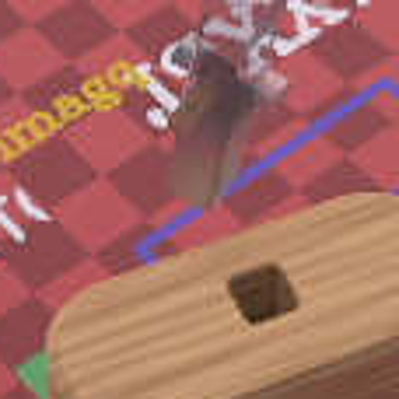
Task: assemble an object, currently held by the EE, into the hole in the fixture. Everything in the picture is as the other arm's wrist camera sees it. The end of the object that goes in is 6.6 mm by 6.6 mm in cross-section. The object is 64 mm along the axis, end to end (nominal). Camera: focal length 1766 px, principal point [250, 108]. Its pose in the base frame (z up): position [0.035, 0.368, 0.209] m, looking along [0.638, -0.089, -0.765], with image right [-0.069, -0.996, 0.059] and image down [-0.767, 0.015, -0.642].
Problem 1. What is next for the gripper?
Tilt the object's tail end 7 deg left and 3 deg to the near side, pivoting on its tip. Turn it 33 deg clockwise, as seen from its tail end. Move the object 9.1 mm right and 1.8 mm to the near side. Then guide it straight in.

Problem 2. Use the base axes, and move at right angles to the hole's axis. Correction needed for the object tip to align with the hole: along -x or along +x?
-x

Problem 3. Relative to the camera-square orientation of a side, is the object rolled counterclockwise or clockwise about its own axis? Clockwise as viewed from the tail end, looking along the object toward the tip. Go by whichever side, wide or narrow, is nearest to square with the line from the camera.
Clockwise

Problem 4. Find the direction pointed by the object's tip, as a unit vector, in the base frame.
[-0.03, 0.13, -0.99]

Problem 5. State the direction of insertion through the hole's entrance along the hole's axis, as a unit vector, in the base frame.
[0.00, 0.00, -1.00]

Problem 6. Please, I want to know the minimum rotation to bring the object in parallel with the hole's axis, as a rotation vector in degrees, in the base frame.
[-7, -2, 0]
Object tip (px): [199, 183]
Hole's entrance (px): [263, 293]
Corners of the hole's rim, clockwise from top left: [223, 280], [276, 260], [303, 306], [249, 326]
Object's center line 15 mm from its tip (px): [220, 99]
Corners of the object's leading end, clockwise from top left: [190, 153], [236, 180], [207, 214], [160, 186]
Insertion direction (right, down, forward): [-0.06, 0.64, 0.76]
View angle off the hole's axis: 34 deg

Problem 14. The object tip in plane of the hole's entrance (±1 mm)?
No
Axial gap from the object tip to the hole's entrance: 19.3 mm
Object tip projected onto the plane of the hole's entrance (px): [193, 275]
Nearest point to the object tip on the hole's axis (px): [273, 201]
